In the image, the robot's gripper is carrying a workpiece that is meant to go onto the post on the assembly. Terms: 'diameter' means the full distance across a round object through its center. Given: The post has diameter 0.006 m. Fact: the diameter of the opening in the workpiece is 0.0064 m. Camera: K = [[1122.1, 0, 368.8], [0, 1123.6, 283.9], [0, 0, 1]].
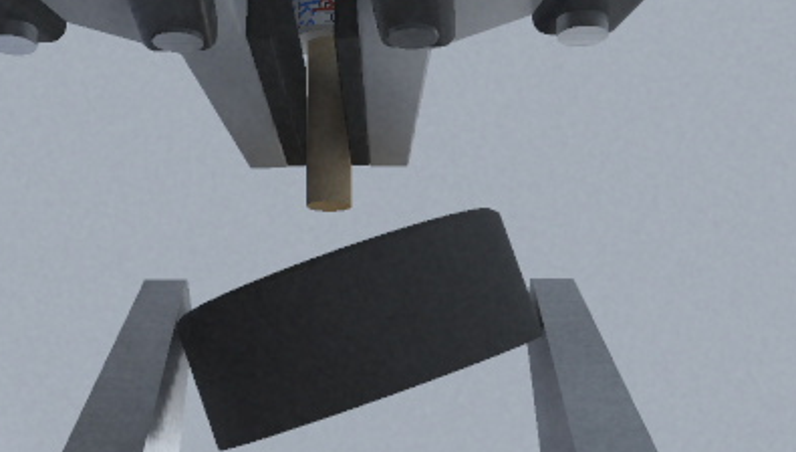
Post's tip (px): (329, 206)
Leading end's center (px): (336, 266)
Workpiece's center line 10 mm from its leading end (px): (362, 337)
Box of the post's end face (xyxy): [306, 201, 351, 211]
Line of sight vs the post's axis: 77 degrees
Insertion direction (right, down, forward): [-0.01, -0.99, 0.16]
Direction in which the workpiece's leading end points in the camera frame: [-0.34, -0.94, 0.06]
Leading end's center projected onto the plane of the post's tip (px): (336, 210)
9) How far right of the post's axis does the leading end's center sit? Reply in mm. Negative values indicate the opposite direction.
1.0
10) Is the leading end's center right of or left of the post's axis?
Right
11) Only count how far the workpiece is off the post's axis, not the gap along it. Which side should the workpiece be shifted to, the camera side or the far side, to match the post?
The camera side, 2.2 mm.
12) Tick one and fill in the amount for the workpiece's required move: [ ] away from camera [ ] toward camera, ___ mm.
Toward camera, 2.2 mm
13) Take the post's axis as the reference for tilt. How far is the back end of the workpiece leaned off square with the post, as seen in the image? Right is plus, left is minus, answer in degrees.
19°
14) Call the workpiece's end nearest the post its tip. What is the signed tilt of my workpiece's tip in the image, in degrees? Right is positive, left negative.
-19°
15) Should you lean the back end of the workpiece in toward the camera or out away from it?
toward
